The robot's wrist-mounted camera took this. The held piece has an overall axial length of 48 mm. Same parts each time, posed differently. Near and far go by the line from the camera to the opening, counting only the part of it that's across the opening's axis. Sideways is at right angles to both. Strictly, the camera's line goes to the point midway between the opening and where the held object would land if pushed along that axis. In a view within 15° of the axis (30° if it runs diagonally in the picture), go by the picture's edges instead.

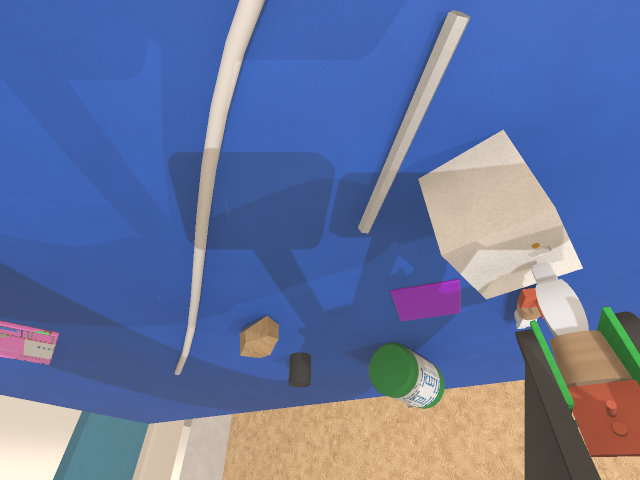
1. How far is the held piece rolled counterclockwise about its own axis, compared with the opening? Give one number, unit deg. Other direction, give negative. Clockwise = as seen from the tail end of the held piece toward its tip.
-6
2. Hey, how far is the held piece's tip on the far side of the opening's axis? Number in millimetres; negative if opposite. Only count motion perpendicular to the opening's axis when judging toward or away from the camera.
3.0
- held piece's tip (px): [539, 265]
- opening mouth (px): [539, 252]

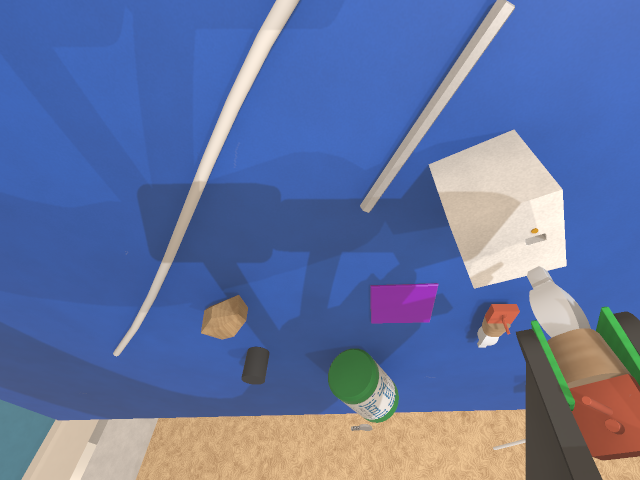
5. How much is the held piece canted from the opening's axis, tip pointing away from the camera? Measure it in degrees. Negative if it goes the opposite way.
0
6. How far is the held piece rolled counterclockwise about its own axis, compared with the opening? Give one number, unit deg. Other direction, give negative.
24
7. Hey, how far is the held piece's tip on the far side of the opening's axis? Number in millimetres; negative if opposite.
0.8
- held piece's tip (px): [535, 270]
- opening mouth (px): [535, 239]

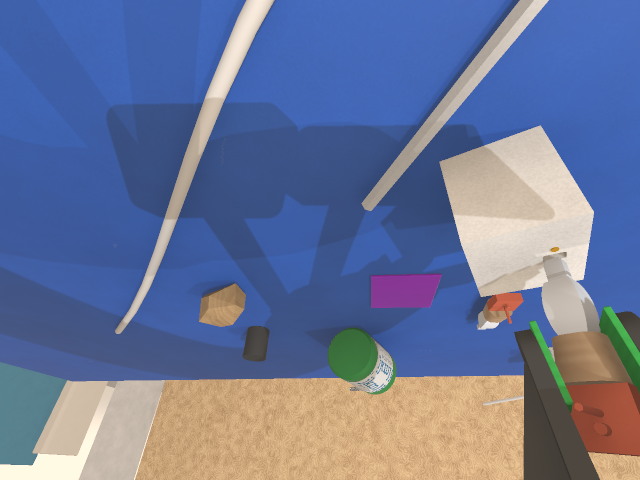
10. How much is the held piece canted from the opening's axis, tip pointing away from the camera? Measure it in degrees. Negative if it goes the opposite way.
-1
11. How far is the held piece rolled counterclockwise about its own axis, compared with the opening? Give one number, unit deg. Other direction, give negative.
26
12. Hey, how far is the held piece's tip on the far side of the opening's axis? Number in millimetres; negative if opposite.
1.0
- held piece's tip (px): [553, 260]
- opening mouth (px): [554, 257]

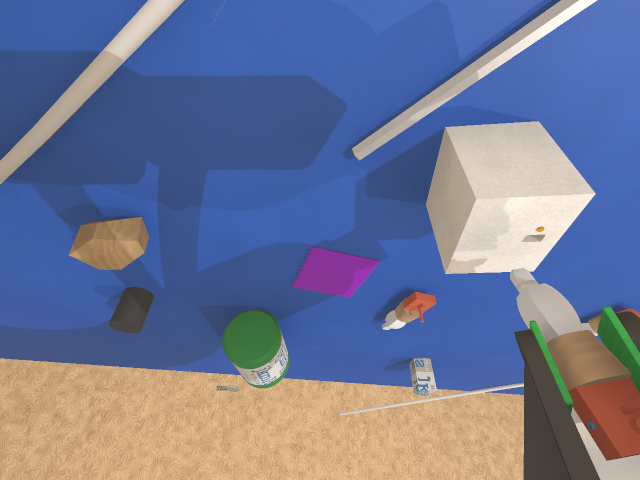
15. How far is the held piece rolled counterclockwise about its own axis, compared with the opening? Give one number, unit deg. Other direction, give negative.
-1
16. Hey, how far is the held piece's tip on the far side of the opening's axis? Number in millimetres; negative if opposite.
1.4
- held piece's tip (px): [516, 270]
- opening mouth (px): [533, 238]

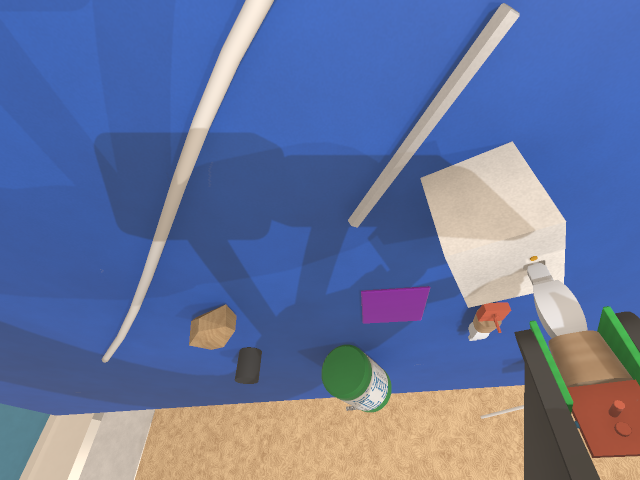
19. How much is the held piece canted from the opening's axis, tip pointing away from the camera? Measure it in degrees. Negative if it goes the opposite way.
0
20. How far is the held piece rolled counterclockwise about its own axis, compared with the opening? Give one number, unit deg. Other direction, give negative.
0
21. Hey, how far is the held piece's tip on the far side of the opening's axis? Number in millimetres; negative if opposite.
0.0
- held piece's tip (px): [534, 266]
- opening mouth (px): [534, 265]

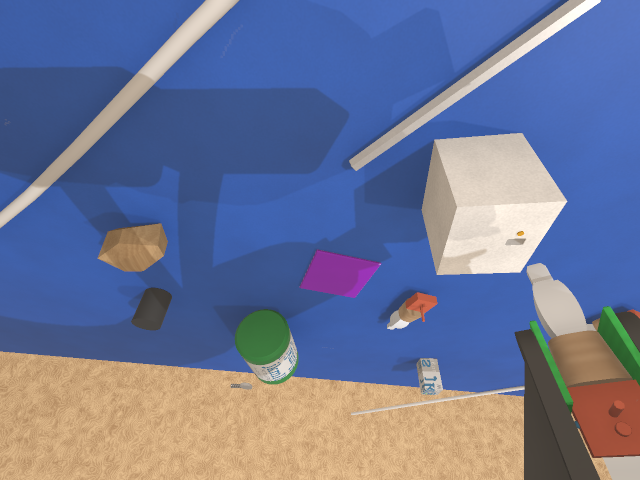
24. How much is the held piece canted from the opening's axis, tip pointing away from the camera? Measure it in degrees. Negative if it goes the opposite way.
-2
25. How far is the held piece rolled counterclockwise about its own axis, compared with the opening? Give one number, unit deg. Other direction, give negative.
23
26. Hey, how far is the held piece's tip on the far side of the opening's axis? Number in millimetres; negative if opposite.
-2.6
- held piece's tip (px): [533, 266]
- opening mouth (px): [515, 242]

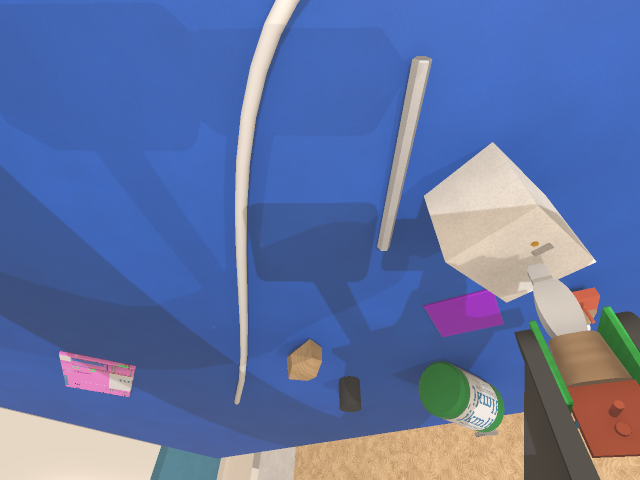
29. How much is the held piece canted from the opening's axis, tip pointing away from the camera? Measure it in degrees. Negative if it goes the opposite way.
-5
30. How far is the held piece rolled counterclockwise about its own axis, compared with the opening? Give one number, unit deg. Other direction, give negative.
-23
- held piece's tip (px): [534, 266]
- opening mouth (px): [542, 250]

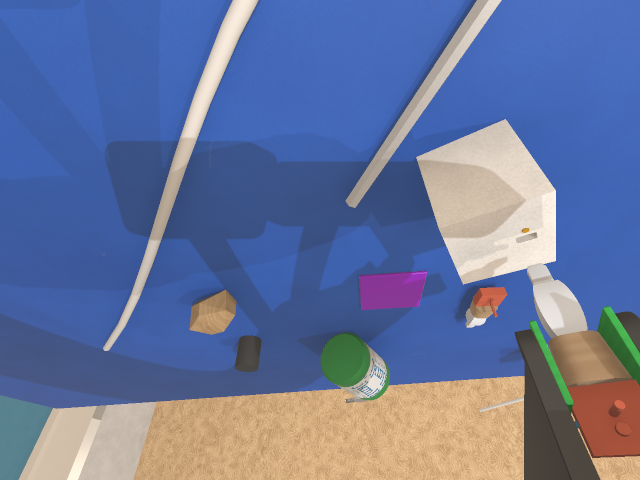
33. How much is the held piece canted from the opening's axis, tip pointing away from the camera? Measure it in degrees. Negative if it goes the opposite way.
0
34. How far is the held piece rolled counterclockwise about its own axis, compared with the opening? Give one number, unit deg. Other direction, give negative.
0
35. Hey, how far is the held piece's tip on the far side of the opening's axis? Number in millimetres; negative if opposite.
3.0
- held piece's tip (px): [534, 266]
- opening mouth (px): [526, 238]
